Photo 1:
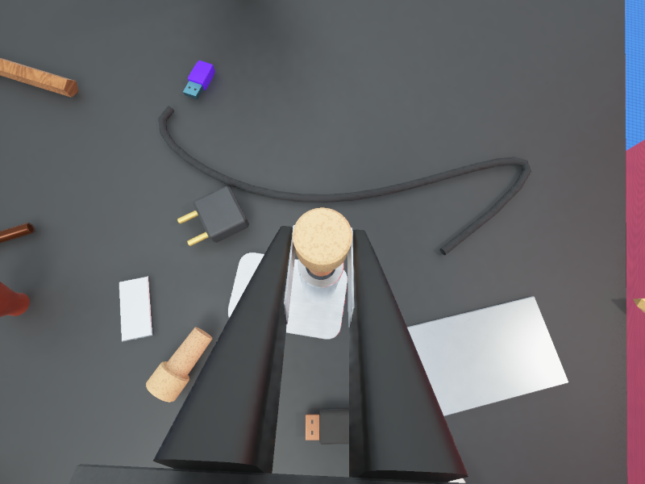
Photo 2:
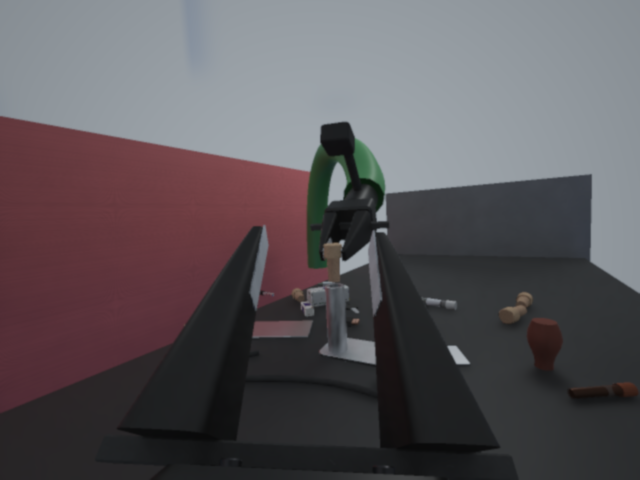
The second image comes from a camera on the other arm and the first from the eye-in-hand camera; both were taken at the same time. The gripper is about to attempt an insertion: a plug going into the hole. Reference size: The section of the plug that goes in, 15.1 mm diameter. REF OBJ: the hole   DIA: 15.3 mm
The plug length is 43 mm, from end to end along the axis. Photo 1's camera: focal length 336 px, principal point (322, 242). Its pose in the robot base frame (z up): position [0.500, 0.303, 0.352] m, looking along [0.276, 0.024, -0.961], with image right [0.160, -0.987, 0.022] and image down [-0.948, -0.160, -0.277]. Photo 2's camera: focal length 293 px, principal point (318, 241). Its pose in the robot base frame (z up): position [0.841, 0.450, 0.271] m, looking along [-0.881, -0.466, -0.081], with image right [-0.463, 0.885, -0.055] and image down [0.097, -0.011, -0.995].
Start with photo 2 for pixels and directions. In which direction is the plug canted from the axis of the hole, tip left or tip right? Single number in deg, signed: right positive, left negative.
0
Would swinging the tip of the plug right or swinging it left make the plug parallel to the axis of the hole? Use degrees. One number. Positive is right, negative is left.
0
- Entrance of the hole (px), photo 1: (320, 264)
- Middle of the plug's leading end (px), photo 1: (321, 261)
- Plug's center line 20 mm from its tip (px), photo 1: (321, 251)
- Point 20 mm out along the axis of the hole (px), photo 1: (321, 254)
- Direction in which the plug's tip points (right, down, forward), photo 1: [-0.01, 0.28, 0.96]
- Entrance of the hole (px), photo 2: (334, 285)
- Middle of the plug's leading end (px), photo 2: (334, 280)
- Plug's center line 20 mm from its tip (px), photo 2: (333, 264)
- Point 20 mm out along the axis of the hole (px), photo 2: (333, 268)
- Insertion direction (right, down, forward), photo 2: [0.06, 1.00, 0.08]
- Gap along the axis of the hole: 6 mm
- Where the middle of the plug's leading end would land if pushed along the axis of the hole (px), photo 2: (334, 285)
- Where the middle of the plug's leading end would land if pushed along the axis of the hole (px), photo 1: (320, 264)
